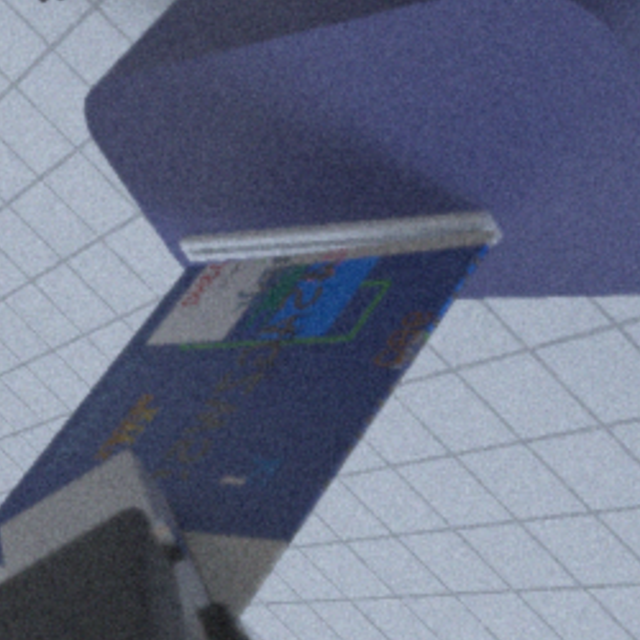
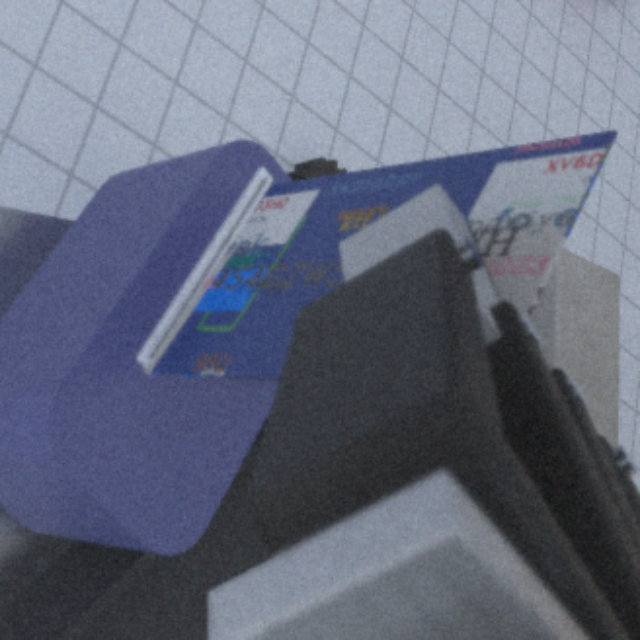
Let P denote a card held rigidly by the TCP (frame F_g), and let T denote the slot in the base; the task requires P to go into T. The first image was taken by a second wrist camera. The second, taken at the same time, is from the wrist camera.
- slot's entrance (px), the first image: (316,244)
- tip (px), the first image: (326,251)
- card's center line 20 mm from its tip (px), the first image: (256,346)
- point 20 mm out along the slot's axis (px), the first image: (239,335)
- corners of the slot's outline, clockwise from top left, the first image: (192,249), (468,230), (472,237), (196,255)
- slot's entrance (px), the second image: (212,262)
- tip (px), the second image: (212,273)
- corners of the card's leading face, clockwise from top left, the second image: (269,188), (271,191), (149,368), (146,365)
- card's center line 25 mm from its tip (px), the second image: (290,268)
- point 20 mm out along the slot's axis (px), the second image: (276,252)
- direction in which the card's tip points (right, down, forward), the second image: [-0.58, 0.14, 0.80]
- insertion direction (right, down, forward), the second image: [-0.62, 0.18, 0.76]
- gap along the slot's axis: 2 mm
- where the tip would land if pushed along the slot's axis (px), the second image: (205,274)
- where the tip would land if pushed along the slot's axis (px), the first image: (334,241)

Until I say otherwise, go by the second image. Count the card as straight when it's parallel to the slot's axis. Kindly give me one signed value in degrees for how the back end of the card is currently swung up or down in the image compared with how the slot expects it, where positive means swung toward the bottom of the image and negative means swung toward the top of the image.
+3°

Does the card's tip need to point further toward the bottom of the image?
Yes

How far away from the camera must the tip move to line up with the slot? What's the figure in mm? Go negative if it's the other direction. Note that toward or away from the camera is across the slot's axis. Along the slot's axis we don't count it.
2

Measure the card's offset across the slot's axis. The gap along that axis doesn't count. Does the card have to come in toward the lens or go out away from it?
out

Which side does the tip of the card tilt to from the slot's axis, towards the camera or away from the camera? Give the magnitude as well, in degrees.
4 degrees away

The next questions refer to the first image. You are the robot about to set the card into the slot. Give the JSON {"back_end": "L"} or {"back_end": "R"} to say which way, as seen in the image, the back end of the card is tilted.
{"back_end": "R"}

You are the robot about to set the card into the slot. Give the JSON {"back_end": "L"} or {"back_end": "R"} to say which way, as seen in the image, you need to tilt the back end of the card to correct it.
{"back_end": "L"}
